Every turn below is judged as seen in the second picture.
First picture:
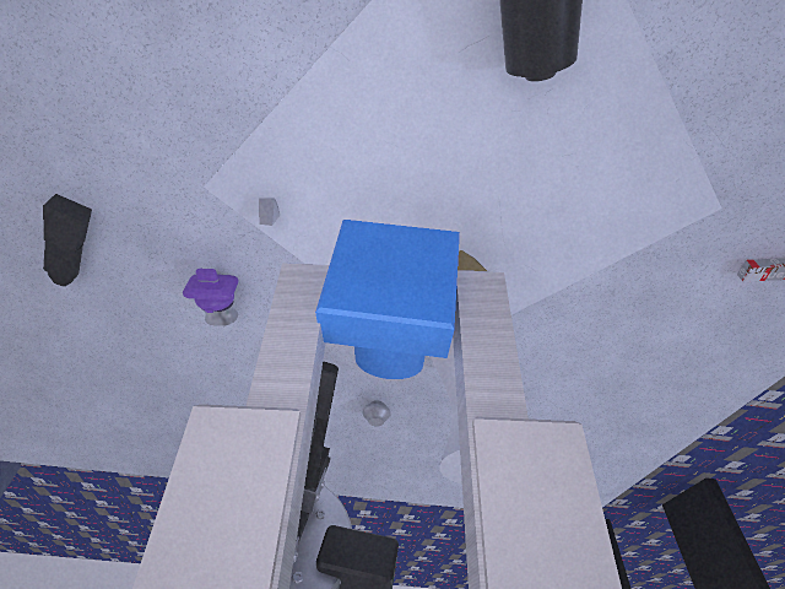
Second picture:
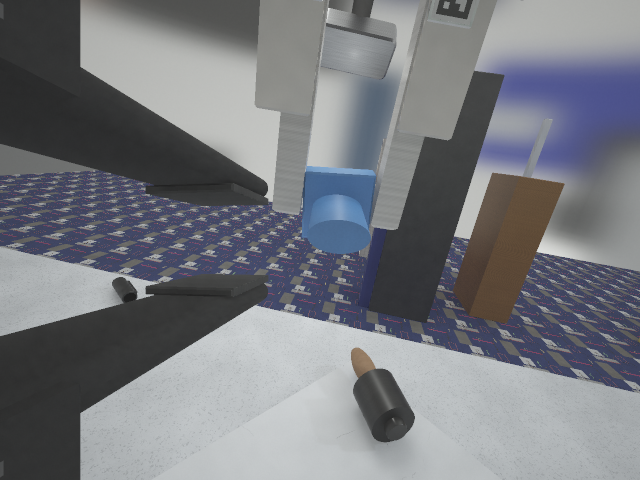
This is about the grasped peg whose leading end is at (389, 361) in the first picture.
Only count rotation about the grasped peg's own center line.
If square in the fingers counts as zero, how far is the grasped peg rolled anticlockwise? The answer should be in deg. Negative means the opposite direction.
6
